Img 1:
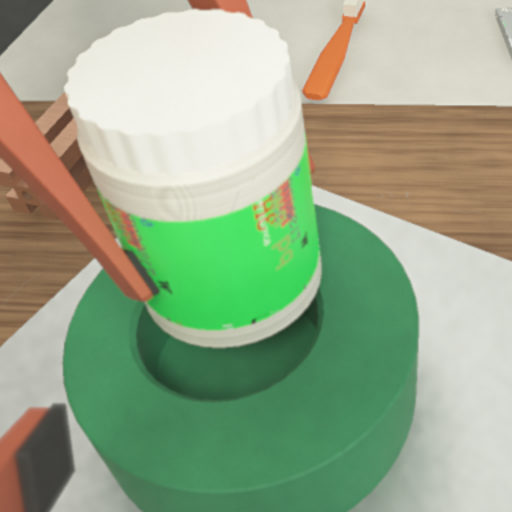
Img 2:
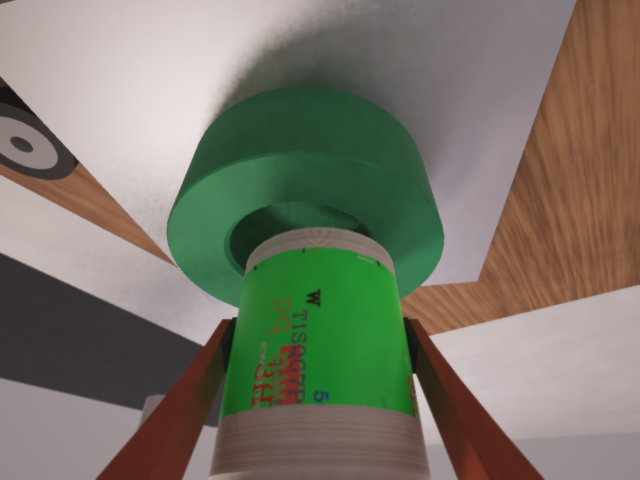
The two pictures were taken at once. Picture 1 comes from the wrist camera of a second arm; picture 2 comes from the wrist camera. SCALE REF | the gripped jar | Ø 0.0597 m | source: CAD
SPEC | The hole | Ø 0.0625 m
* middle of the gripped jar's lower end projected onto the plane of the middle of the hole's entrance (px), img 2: (320, 252)
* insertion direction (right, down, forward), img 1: [0.04, 0.68, 0.73]
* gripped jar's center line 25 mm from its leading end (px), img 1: (220, 226)
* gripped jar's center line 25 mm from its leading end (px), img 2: (319, 328)
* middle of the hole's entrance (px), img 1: (226, 315)
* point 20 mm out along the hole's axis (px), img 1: (216, 278)
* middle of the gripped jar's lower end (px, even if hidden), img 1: (234, 277)
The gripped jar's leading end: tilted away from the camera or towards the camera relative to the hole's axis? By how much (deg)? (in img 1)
1 degree towards
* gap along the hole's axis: 10.2 mm
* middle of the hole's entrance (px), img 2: (300, 256)
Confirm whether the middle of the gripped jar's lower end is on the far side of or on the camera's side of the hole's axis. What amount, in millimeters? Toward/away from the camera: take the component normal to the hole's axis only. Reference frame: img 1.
6.8 mm to the far side
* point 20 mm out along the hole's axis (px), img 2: (298, 296)
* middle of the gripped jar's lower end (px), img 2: (319, 272)
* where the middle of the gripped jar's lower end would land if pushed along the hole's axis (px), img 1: (239, 296)
